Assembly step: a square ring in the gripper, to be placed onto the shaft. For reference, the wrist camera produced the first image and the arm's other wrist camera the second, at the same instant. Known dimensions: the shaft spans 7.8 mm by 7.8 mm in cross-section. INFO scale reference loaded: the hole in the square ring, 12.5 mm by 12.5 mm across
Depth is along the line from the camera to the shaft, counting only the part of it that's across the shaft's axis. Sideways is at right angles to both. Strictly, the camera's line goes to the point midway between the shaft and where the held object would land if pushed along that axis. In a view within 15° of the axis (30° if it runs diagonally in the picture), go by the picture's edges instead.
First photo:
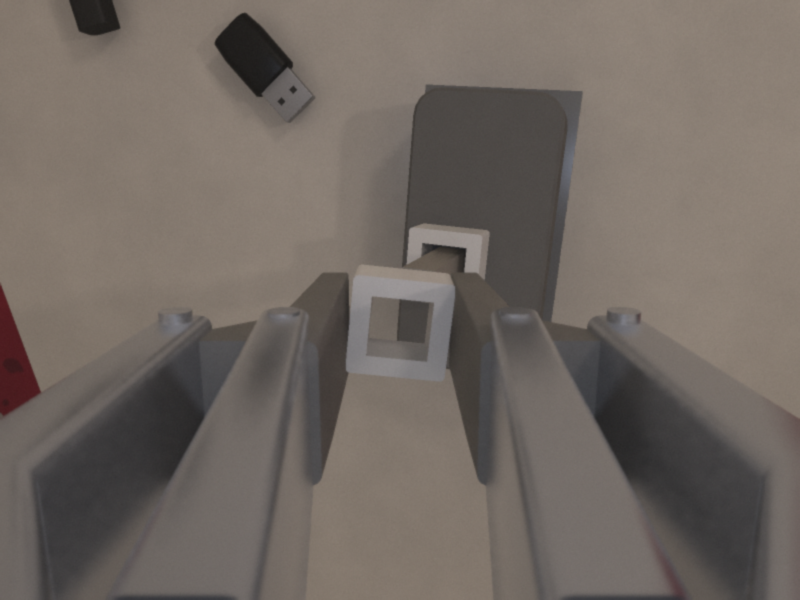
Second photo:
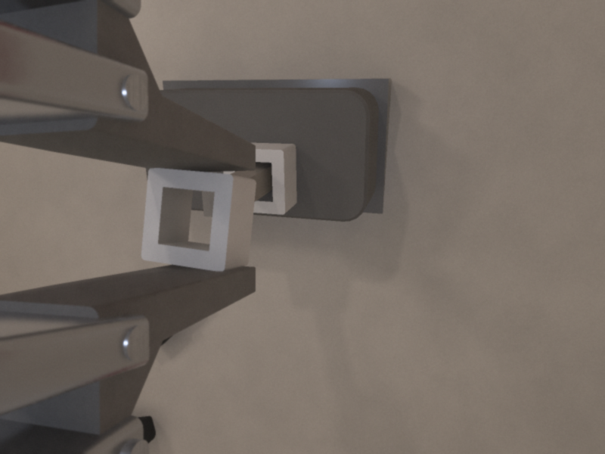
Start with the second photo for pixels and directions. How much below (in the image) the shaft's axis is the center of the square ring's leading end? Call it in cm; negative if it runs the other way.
0.3
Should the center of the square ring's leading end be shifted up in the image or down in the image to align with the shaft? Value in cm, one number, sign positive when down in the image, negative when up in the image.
-0.3
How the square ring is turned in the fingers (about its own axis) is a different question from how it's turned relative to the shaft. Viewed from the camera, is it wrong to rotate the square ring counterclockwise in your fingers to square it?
No
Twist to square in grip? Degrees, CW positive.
-6.0°
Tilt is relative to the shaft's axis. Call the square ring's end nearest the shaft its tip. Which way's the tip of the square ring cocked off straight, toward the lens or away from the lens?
Away
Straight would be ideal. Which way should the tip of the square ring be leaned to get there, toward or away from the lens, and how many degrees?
Toward the lens, 8.5°
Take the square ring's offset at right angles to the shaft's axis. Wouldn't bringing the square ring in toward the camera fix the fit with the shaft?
No
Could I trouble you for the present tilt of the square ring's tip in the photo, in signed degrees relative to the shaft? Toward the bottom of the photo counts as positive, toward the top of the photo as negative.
+14.8°
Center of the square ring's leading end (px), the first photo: (399, 313)
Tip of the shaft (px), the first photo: (416, 285)
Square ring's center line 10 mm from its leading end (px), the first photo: (399, 325)
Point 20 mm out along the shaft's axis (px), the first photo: (391, 303)
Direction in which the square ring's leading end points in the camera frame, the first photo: [0.00, -0.23, 0.97]
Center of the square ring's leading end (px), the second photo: (213, 218)
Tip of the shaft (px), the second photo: (216, 203)
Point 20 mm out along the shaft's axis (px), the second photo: (175, 226)
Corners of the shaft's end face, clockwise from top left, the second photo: (201, 187), (228, 189), (230, 218), (203, 216)
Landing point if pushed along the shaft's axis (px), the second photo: (232, 206)
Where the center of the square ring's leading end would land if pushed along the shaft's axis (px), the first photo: (412, 303)
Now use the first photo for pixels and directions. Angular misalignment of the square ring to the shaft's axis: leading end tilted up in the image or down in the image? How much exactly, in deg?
Up, 0.6°
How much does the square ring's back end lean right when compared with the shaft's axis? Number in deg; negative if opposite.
17.0
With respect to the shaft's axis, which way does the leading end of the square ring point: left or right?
Left
